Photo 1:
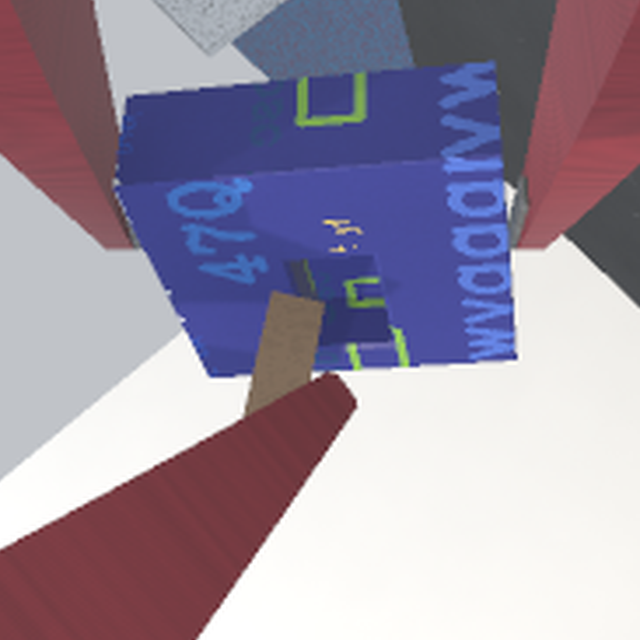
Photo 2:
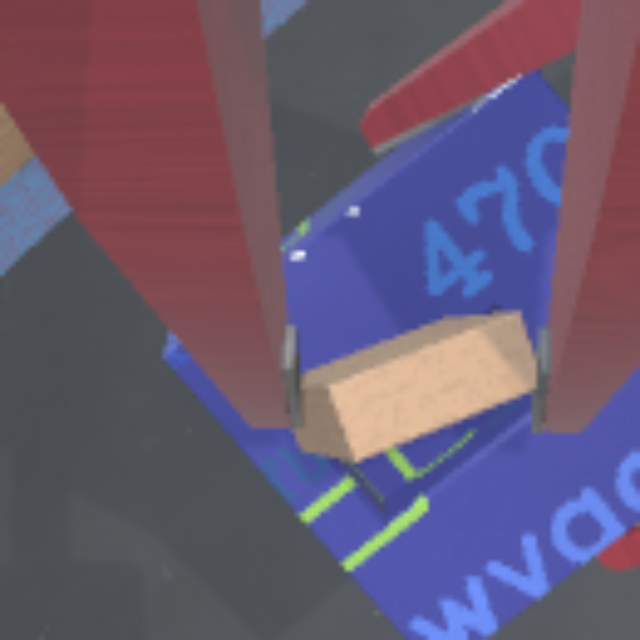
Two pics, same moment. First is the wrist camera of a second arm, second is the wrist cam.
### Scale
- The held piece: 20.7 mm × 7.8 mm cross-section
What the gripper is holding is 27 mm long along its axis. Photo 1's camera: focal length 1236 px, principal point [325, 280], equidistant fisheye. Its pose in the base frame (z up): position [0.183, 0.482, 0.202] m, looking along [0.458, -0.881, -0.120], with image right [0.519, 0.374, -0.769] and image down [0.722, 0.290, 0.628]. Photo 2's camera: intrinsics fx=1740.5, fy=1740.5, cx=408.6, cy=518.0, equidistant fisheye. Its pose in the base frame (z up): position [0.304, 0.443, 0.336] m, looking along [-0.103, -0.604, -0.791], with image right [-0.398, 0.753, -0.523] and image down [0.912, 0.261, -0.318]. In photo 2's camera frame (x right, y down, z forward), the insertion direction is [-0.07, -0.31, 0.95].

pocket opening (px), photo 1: [343, 306]
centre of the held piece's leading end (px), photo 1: [286, 344]
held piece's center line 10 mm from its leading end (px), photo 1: [276, 392]
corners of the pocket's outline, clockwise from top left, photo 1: [287, 263], [373, 257], [394, 345], [317, 350]
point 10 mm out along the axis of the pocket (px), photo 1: [342, 365]
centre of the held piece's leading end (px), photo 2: [372, 383]
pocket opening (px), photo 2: [441, 418]
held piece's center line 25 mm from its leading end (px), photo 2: [435, 385]
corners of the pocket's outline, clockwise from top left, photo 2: [323, 445], [495, 311], [558, 391], [388, 523]
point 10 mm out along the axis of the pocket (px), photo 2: [449, 441]
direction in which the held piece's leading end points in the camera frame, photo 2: [-0.27, -0.08, 0.96]
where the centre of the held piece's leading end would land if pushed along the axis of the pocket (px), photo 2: [370, 375]
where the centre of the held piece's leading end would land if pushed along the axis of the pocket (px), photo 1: [287, 320]
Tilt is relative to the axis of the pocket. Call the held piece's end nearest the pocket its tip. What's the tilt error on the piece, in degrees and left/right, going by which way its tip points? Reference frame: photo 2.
11° left
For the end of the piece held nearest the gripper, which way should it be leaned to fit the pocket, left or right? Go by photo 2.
left
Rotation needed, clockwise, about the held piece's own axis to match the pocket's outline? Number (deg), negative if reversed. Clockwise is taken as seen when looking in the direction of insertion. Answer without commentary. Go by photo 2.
-20
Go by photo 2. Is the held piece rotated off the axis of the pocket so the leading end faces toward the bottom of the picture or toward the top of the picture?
down
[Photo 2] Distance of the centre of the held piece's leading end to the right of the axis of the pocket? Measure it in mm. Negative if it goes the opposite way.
-8.1
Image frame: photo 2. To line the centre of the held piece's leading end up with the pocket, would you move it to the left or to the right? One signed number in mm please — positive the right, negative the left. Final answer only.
+8.1
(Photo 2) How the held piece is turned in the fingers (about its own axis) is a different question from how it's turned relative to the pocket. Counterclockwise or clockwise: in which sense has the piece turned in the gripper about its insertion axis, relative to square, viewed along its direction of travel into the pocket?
Counterclockwise
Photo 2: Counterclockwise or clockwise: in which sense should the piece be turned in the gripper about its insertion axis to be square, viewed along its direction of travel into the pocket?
Clockwise
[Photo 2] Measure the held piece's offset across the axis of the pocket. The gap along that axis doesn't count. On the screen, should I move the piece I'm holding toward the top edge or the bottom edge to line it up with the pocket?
bottom
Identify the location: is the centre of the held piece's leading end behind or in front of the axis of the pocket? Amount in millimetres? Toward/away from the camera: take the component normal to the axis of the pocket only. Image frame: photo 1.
behind, 4.8 mm
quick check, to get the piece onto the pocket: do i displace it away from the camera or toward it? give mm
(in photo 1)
toward the camera, 4.8 mm
